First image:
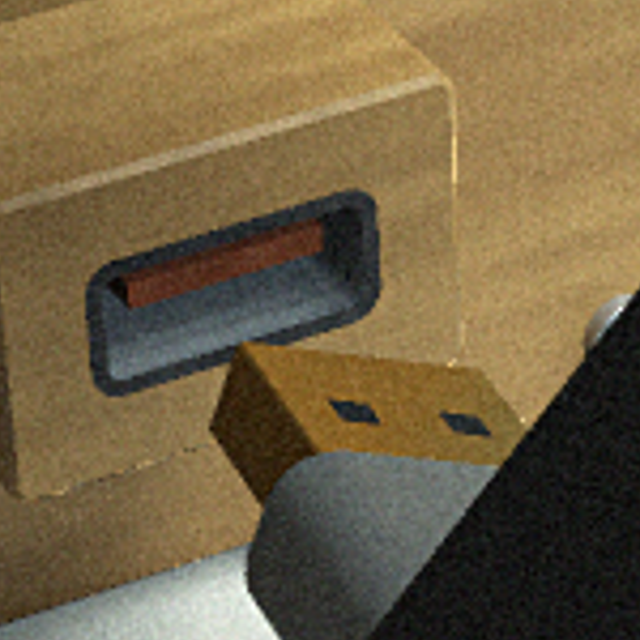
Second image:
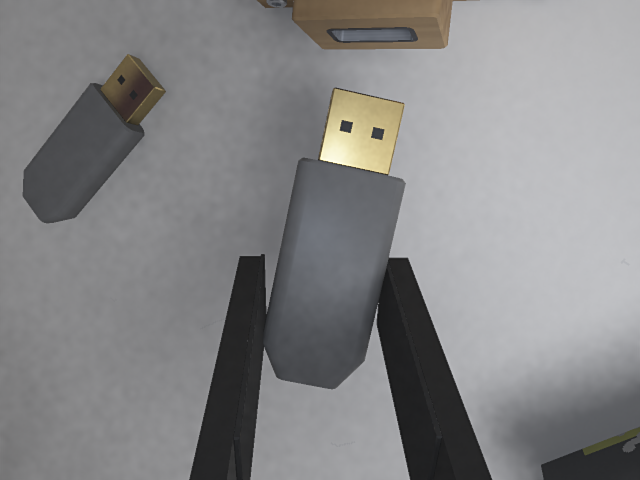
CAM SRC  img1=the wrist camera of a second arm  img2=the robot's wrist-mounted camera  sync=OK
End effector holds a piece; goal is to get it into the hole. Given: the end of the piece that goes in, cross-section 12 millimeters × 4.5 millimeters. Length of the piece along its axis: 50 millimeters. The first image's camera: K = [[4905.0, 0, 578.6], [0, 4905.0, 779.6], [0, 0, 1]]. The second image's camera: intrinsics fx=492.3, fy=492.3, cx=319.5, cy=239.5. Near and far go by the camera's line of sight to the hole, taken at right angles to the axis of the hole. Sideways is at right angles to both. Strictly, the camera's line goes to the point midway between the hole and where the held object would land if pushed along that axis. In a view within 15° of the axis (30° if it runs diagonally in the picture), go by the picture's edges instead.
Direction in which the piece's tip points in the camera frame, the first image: [-0.39, -0.55, 0.74]

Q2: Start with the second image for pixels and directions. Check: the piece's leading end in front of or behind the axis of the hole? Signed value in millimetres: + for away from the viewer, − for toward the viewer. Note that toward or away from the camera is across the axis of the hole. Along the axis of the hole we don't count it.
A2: +0.1
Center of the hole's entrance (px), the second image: [372, 35]

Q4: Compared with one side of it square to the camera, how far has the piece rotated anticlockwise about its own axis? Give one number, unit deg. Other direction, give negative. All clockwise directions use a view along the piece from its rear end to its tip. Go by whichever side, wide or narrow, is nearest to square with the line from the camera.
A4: -5

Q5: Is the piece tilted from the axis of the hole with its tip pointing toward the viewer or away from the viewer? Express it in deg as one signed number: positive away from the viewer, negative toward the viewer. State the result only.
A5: -1
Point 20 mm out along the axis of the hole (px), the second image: [359, 158]
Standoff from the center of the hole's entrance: 9.9 mm
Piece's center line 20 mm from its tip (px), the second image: [342, 214]
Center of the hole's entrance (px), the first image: [235, 292]
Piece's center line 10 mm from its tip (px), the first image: [432, 516]
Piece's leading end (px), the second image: [367, 97]

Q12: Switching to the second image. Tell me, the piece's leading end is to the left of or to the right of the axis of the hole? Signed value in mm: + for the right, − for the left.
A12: +0.3

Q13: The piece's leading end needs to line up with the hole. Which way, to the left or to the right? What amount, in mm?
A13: 0.3 mm left
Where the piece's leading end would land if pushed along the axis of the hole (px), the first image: [241, 294]
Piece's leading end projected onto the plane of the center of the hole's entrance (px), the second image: [374, 35]
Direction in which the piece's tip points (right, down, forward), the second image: [0.21, -0.97, -0.12]

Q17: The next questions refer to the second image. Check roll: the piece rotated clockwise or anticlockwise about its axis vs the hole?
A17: Clockwise
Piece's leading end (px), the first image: [345, 398]
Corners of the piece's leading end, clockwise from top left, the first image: [235, 338], [483, 367], [451, 457], [205, 430]

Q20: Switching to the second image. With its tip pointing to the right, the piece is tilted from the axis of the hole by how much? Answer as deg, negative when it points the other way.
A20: +7

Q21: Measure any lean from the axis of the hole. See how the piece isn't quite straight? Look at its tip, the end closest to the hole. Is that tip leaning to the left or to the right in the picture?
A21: Right

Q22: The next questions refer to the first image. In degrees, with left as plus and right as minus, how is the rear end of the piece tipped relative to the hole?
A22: +5°
